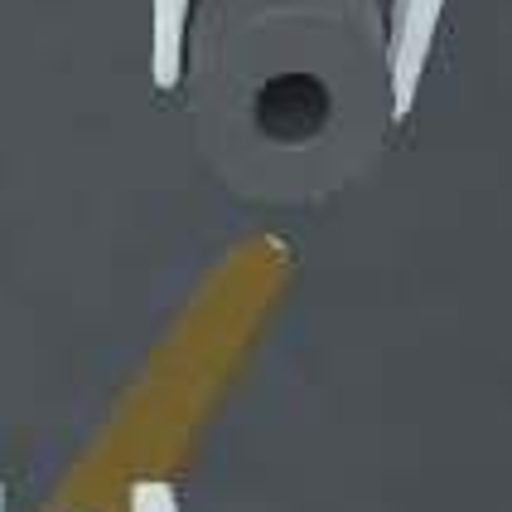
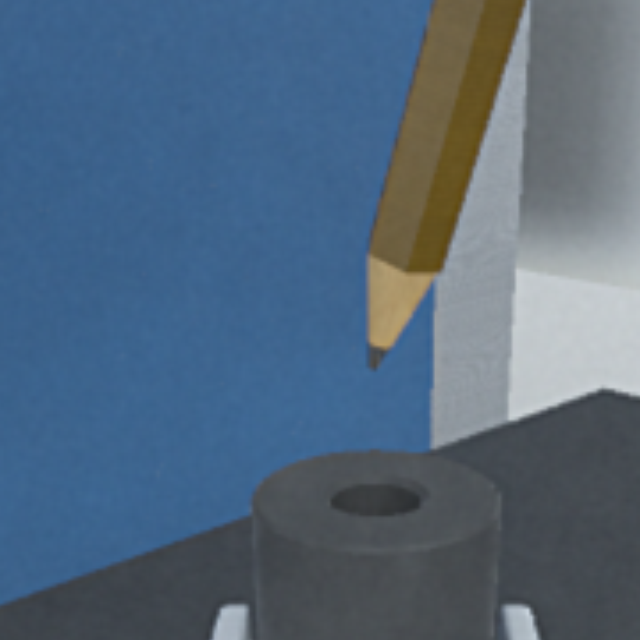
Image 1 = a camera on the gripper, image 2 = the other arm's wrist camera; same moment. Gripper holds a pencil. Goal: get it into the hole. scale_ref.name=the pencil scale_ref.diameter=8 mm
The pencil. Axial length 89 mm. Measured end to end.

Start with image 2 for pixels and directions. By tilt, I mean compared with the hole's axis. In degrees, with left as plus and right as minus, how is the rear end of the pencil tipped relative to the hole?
-15°

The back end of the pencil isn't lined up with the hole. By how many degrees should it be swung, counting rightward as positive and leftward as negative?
-15°

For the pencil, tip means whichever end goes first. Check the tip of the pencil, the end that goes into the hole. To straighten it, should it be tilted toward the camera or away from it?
Toward the camera

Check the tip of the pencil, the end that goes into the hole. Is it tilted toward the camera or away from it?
Away from it

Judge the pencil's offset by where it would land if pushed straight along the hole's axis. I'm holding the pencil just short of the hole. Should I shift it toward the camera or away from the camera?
I should shift it toward the camera.

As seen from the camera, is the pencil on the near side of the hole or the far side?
far

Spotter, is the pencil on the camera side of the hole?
No
